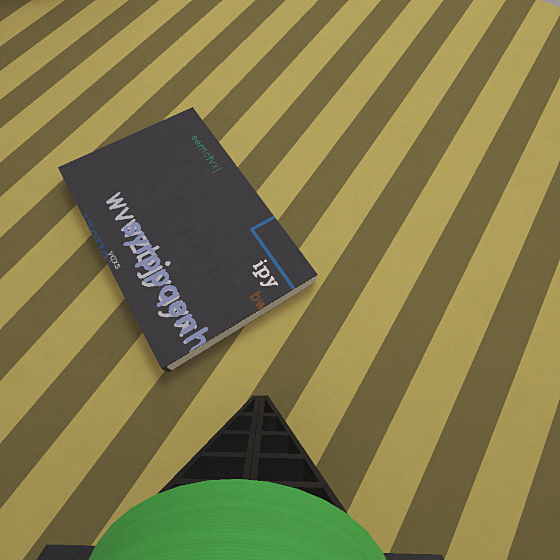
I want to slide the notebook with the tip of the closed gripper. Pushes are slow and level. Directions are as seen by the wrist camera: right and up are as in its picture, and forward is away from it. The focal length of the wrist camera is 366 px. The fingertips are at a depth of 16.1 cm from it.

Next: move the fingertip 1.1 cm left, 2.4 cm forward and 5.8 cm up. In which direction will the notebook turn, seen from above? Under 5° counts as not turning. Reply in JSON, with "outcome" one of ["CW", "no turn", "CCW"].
{"outcome": "CCW"}

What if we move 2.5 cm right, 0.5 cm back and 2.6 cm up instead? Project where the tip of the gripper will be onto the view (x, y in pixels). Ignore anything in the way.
(319, 346)
